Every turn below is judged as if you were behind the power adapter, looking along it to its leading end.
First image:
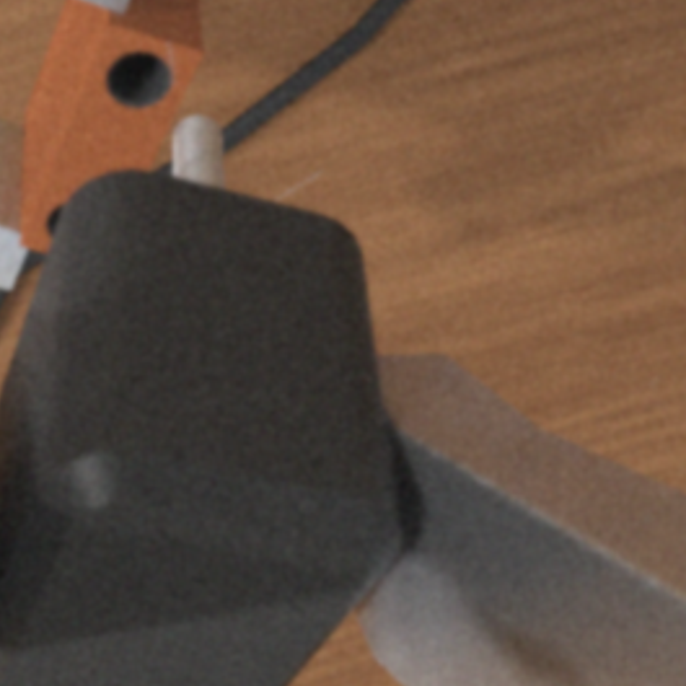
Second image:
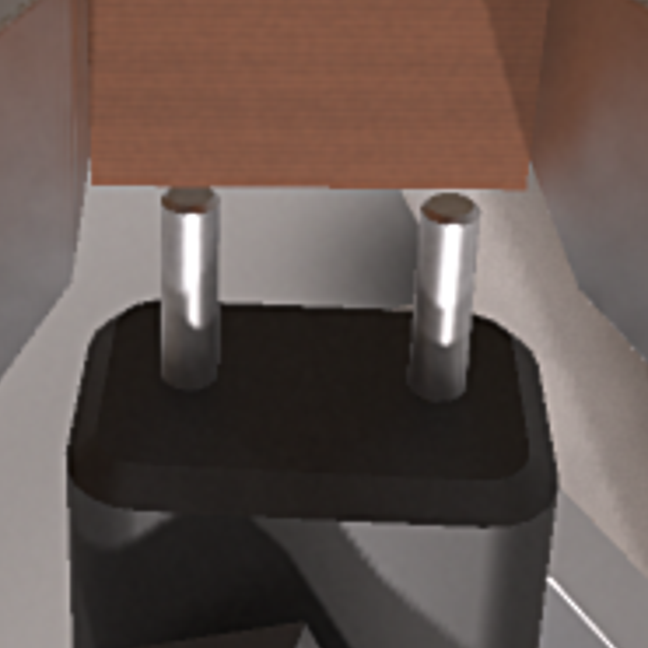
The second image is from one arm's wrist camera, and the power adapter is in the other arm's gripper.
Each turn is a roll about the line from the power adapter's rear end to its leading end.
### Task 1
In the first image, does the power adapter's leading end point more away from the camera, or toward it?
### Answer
away
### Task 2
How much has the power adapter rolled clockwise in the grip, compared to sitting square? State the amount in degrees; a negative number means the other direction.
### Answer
+15.7
